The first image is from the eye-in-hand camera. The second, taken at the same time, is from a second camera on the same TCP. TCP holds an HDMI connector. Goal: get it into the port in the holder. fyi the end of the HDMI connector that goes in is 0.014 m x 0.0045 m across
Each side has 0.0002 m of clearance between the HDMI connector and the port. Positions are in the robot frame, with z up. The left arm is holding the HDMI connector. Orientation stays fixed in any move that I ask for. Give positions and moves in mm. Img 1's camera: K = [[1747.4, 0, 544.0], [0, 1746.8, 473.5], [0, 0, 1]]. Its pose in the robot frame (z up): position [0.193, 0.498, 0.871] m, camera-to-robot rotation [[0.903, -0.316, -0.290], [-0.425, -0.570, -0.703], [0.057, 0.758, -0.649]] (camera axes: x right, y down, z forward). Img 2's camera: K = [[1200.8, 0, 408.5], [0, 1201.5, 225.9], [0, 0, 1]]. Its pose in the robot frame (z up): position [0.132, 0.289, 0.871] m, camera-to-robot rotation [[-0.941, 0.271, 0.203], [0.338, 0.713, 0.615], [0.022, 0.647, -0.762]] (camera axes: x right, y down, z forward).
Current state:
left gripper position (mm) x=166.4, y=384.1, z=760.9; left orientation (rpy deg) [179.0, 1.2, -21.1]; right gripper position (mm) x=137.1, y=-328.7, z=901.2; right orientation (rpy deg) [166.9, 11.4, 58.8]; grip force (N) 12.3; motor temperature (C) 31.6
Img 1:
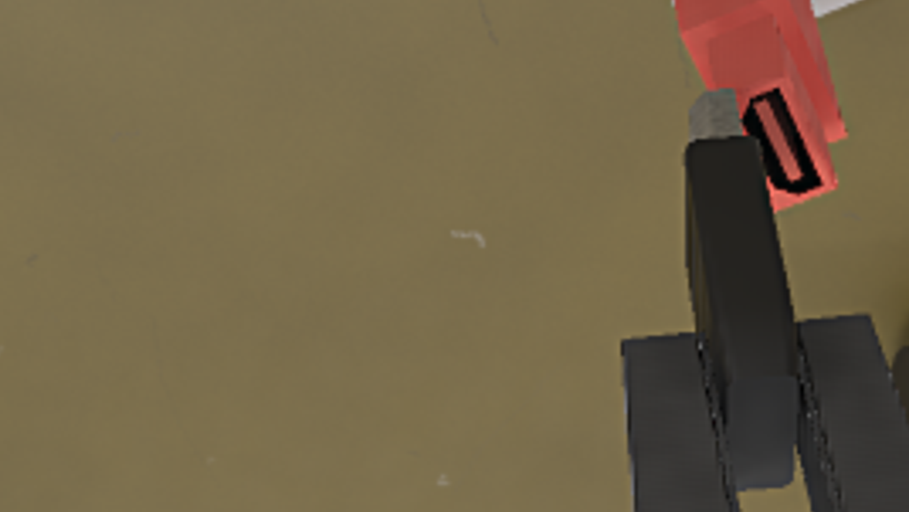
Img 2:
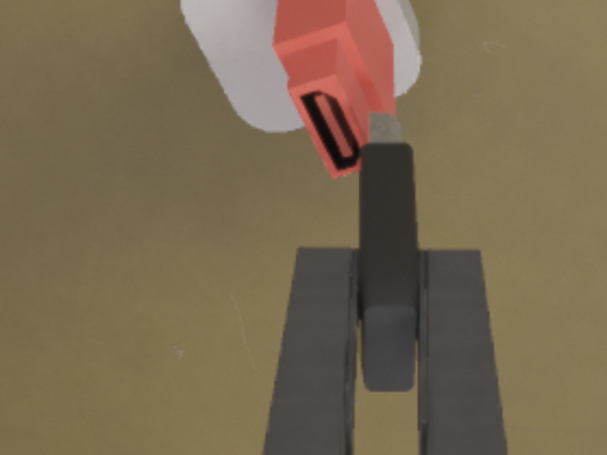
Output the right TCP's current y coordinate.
-328.7
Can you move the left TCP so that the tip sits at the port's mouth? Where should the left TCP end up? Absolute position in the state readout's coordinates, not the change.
x=172.3, y=379.1, z=759.2
